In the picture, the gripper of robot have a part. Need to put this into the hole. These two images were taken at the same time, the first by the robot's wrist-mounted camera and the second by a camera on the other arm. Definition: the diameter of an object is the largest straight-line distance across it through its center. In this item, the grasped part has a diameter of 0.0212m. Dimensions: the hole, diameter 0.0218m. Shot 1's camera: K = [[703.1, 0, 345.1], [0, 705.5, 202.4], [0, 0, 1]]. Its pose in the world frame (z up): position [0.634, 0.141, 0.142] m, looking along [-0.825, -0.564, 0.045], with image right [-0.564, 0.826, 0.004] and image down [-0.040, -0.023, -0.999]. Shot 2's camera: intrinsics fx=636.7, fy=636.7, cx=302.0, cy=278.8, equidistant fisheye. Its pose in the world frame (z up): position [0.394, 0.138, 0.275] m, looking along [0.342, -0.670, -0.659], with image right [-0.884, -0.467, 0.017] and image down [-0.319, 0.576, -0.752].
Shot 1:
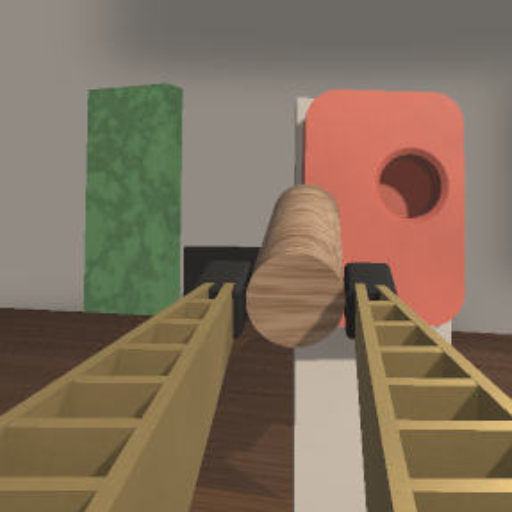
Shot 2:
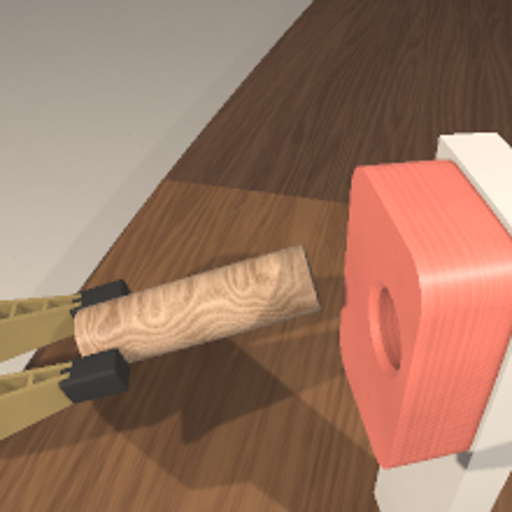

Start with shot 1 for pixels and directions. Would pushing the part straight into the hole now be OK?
No. Tilt the part's back end 5° right and 15° up in the image, pivoting on its tip. Shift the part 36 mm right and 11 mm up in the image. Then push it straight in.
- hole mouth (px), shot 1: (411, 185)
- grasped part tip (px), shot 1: (306, 216)
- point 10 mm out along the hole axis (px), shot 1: (417, 183)
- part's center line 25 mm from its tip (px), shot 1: (303, 237)
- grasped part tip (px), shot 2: (312, 276)
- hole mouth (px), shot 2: (384, 329)
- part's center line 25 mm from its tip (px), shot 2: (234, 299)
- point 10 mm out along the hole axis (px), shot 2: (346, 335)
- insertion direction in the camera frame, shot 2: [0.98, -0.13, 0.18]
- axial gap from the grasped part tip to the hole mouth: 10 mm
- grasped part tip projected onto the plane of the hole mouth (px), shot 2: (344, 272)
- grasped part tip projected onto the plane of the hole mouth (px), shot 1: (304, 217)
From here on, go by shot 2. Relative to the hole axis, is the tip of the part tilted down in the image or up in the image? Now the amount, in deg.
8° up
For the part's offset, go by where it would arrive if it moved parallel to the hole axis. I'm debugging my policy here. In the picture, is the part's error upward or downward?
Upward
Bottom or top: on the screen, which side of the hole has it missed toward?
top
